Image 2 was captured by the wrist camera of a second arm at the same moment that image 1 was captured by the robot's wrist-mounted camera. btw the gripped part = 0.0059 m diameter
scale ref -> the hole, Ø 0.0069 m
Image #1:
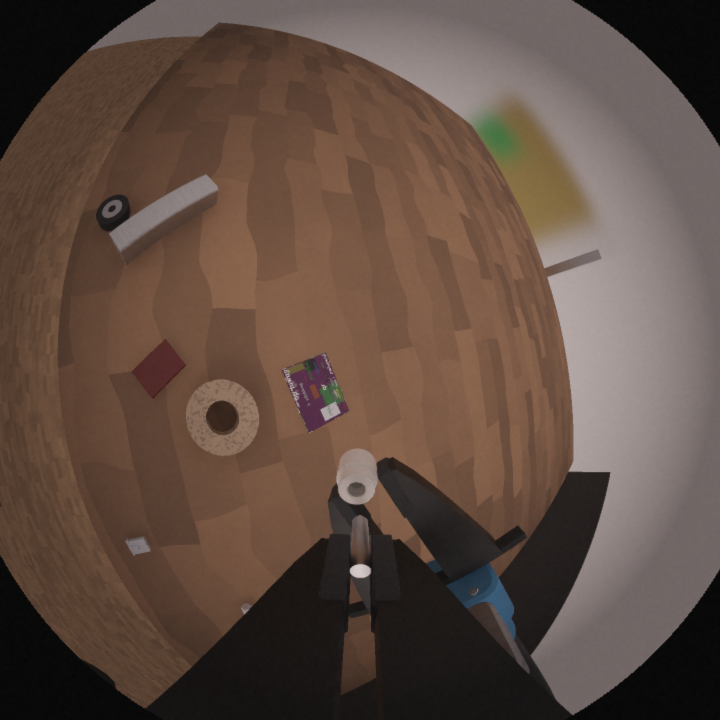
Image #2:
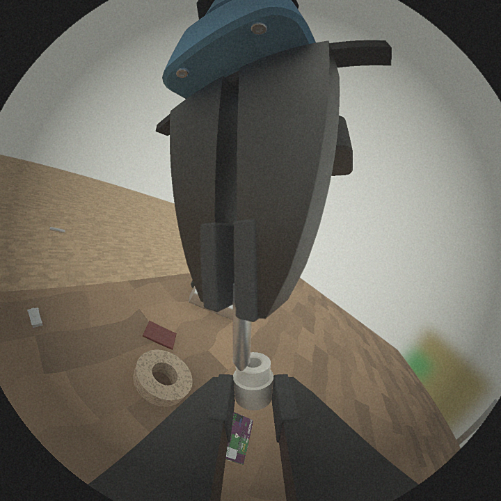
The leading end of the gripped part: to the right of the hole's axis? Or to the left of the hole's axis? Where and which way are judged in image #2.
Left
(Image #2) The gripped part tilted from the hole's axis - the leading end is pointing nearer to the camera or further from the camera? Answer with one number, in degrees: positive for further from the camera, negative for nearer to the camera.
-3
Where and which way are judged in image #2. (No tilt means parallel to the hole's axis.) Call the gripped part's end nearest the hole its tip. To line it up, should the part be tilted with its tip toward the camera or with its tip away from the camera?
Tilt it 3° with its tip away from the camera.
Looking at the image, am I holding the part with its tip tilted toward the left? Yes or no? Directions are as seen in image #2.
Yes
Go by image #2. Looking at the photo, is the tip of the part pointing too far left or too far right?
It's pointing too far left.
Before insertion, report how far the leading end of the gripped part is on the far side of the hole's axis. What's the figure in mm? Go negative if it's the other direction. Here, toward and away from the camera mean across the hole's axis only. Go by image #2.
-9.5
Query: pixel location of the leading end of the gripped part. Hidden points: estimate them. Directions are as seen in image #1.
(360, 517)
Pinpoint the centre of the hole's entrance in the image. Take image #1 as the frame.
(356, 490)
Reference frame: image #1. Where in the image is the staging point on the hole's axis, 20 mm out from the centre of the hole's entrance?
(354, 520)
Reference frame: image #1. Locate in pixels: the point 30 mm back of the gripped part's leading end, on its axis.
(360, 568)
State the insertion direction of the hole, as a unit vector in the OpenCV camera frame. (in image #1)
[0.00, -0.02, 1.00]
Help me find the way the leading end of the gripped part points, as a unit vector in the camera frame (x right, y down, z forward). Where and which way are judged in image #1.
[-0.02, 0.05, 1.00]
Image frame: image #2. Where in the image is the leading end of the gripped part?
(241, 368)
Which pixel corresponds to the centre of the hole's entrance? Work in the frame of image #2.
(253, 361)
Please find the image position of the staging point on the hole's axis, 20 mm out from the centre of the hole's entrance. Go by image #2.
(252, 319)
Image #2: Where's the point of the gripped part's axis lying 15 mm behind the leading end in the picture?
(241, 333)
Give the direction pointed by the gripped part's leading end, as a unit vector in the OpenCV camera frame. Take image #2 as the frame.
[-0.04, 1.00, 0.01]
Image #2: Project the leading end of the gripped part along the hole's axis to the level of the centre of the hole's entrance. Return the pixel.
(241, 377)
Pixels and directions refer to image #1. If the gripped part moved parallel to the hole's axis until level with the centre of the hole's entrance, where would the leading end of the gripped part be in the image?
(360, 511)
